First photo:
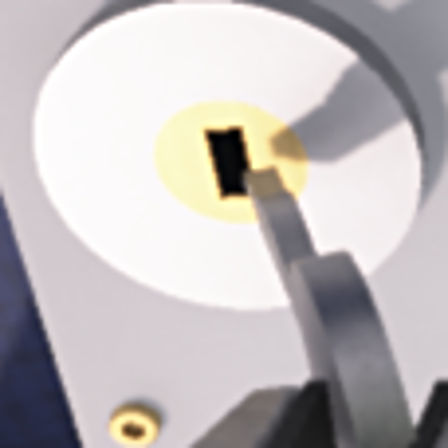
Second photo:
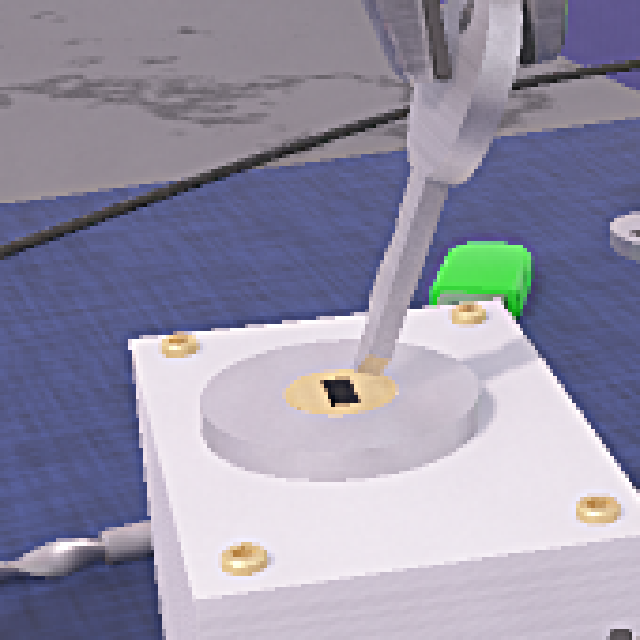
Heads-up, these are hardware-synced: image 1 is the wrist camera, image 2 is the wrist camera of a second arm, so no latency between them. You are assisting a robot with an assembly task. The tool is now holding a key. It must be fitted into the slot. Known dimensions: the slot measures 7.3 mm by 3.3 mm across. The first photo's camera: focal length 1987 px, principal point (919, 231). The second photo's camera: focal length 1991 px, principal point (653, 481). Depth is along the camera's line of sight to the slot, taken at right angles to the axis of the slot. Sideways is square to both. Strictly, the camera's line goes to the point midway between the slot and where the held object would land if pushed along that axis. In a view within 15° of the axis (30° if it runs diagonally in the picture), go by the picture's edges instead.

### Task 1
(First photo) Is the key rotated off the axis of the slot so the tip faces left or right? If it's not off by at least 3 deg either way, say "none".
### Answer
Left

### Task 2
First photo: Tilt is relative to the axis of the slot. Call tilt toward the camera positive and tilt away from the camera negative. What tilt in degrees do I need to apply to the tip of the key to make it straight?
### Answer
+11°

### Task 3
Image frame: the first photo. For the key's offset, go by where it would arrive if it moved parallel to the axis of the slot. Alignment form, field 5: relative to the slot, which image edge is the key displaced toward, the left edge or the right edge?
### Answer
Right edge

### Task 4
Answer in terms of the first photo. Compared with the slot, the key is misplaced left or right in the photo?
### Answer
Right
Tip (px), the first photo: (262, 178)
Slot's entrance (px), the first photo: (231, 162)
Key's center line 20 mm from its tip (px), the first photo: (316, 303)
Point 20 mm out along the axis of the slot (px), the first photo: (182, 310)
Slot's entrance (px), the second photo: (340, 391)
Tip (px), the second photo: (365, 371)
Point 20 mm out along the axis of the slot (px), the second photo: (329, 222)
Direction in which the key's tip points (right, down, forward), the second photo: [-0.34, 0.90, 0.27]
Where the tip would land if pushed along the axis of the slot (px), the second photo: (366, 389)
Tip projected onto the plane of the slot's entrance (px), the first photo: (266, 163)

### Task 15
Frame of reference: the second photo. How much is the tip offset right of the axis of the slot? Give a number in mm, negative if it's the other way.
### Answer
2.9

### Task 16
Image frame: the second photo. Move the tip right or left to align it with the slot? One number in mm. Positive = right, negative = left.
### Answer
-2.9
